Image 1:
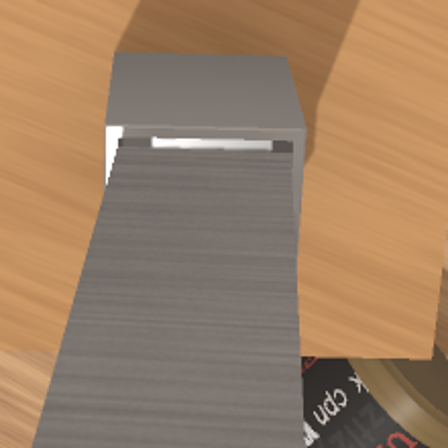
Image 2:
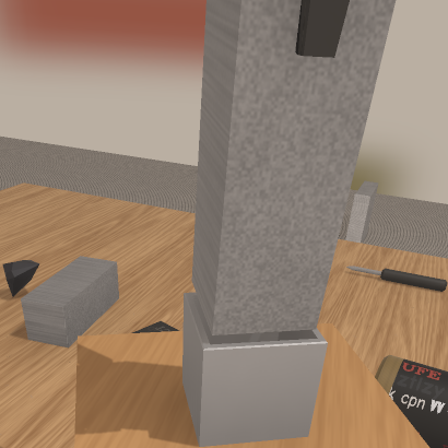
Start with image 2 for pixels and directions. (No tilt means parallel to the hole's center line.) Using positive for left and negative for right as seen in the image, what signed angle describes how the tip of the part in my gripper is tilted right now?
2°
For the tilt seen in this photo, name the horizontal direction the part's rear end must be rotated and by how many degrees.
Left, 2°
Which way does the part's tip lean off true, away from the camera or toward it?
Away
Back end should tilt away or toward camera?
away
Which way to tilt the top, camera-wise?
Away from the camera.
